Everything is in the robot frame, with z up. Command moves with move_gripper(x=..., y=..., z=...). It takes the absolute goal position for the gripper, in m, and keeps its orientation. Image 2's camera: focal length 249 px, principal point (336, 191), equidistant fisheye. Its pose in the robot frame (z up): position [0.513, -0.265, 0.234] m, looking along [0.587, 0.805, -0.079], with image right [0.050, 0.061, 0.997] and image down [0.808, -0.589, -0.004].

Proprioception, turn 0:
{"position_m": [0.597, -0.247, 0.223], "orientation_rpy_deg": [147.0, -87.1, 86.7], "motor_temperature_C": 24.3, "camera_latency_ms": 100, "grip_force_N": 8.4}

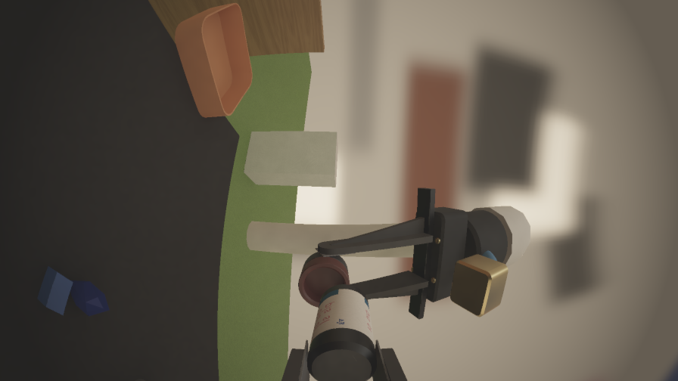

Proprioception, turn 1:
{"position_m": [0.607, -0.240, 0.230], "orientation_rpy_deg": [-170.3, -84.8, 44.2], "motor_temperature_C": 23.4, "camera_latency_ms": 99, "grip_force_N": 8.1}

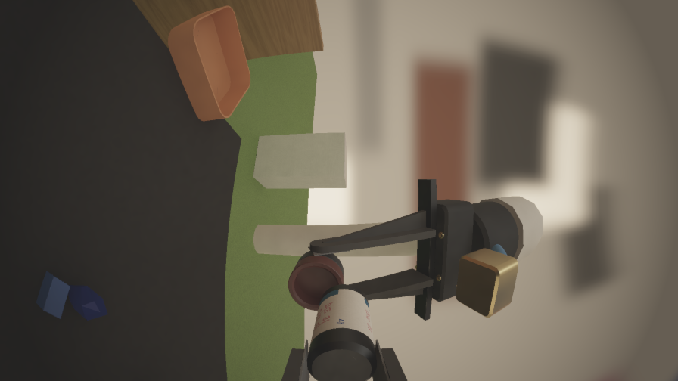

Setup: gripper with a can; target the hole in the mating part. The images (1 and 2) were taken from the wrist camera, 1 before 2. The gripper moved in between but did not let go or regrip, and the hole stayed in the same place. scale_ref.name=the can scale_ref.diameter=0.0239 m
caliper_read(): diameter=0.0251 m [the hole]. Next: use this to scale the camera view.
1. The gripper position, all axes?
[0.607, -0.240, 0.230]
